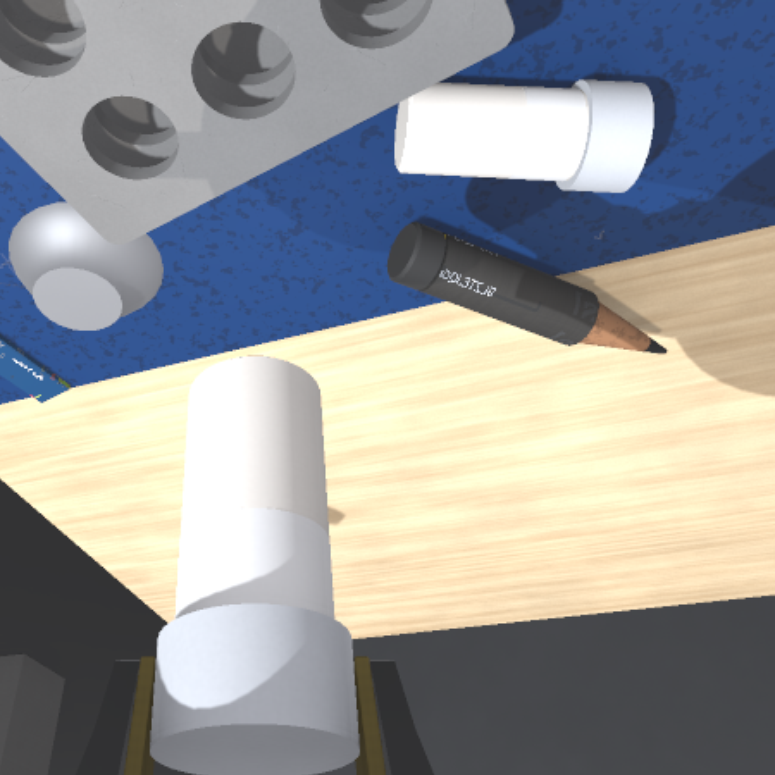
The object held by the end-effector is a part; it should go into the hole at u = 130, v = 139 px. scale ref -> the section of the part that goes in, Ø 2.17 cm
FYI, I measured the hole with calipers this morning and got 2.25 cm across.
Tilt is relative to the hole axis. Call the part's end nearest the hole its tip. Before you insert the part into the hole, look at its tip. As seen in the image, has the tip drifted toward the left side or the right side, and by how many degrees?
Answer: The left side, 3 degrees
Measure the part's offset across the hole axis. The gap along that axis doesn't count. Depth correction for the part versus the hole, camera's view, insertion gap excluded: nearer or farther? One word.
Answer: farther
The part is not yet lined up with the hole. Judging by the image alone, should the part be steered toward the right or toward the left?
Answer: Toward the left
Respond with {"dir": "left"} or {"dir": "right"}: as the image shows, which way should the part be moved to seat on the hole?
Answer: {"dir": "left"}
